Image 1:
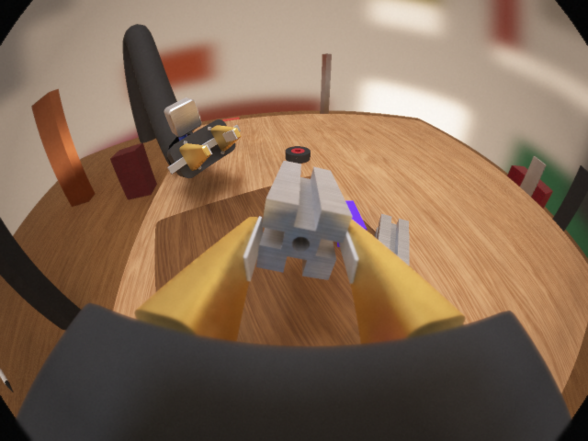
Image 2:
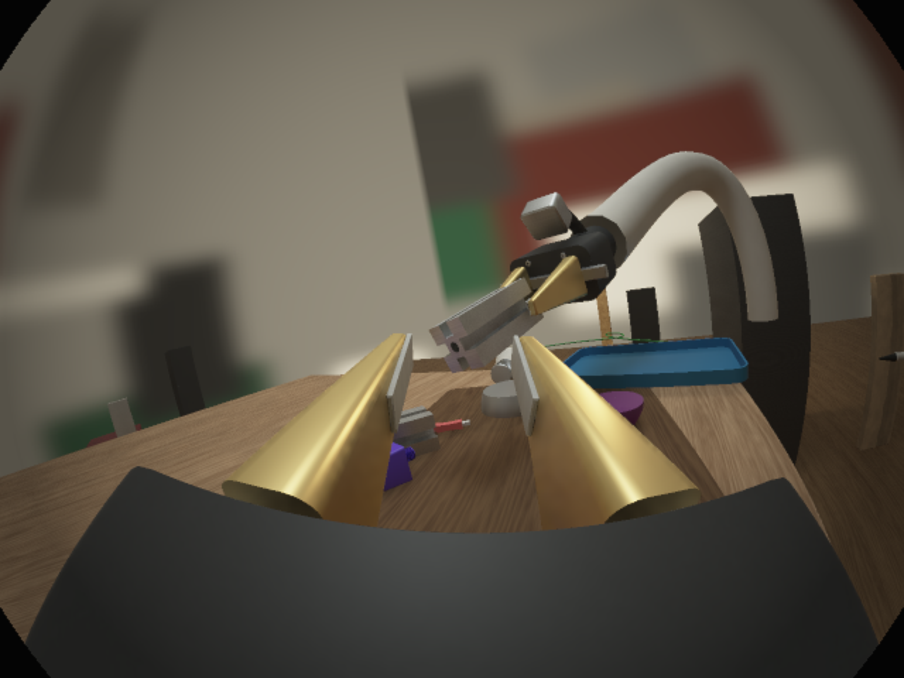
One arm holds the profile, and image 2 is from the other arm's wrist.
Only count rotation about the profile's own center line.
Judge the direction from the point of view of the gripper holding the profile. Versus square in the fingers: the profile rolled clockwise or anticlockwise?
Clockwise
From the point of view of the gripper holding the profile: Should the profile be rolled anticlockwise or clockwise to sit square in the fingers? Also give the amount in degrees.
Anticlockwise, 11 degrees
